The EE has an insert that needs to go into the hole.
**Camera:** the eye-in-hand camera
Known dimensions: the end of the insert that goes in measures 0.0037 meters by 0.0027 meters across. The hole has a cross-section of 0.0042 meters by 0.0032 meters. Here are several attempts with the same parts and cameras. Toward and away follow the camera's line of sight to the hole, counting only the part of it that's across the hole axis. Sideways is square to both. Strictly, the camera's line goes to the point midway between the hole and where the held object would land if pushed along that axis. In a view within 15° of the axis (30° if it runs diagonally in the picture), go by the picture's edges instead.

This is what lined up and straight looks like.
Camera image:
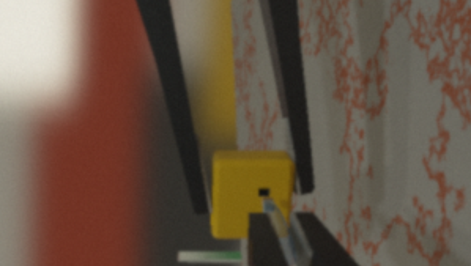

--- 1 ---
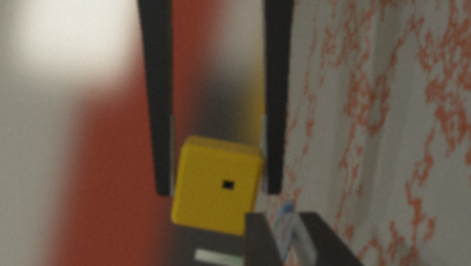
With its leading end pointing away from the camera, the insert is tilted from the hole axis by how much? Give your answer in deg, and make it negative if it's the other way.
0.7

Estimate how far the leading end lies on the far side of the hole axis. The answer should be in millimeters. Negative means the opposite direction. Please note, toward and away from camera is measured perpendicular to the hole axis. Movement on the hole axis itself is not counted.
5.5

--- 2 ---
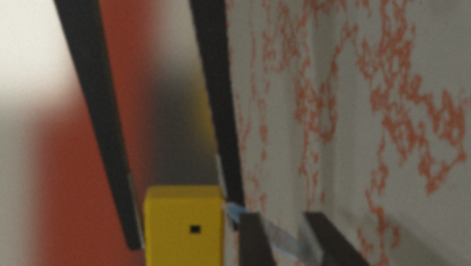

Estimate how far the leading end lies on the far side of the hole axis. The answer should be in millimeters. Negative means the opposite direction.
-13.1
